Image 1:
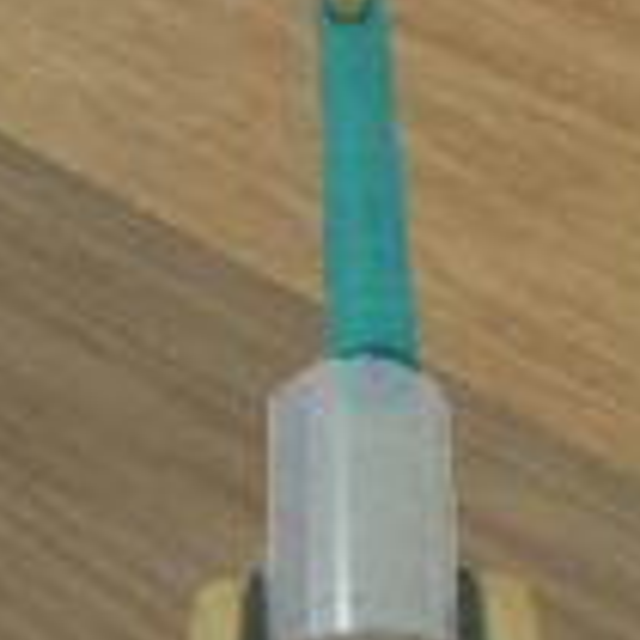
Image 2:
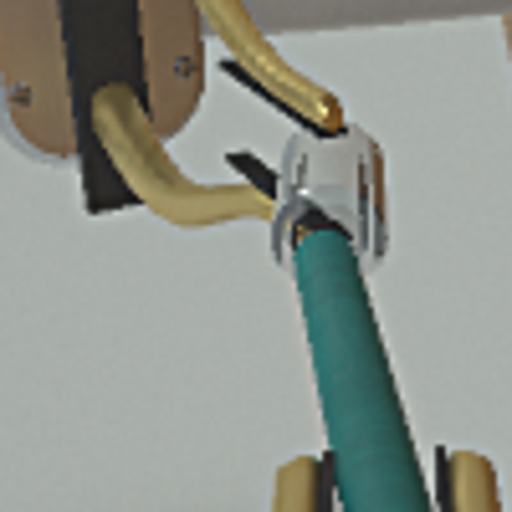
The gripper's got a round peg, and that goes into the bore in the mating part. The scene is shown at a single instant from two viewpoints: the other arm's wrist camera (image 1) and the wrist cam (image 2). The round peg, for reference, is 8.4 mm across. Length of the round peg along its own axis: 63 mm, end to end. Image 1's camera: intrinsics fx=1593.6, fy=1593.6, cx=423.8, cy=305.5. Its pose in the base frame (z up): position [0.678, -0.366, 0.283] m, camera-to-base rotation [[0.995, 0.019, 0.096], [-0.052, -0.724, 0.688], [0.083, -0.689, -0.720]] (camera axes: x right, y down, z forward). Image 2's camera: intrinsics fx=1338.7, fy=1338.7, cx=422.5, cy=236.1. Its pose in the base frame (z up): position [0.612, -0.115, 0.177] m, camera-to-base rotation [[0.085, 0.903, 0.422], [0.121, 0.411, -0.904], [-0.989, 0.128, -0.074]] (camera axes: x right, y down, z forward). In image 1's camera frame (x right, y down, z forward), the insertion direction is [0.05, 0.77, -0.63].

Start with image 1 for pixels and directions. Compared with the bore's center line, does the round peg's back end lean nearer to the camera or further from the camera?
Further

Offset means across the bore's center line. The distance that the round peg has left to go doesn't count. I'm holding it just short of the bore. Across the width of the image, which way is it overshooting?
To the right.

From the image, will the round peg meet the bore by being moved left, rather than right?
Yes

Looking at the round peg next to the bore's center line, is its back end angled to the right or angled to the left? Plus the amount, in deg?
1° left
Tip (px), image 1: [374, 377]
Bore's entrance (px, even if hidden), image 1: [358, 408]
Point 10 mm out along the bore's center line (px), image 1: [356, 319]
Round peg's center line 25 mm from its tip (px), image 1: [363, 196]
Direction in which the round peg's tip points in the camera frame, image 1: [0.07, 0.69, -0.72]
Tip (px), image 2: [324, 259]
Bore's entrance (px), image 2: [329, 239]
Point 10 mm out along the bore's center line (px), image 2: [327, 273]
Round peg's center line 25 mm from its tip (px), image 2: [347, 349]
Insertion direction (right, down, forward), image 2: [-0.05, -0.42, 0.91]
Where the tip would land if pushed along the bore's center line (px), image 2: [325, 250]
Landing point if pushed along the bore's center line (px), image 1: [375, 404]

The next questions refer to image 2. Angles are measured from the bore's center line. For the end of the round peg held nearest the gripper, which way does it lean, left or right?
right

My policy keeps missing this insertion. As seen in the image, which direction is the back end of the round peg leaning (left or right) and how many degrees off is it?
Right, 7 degrees
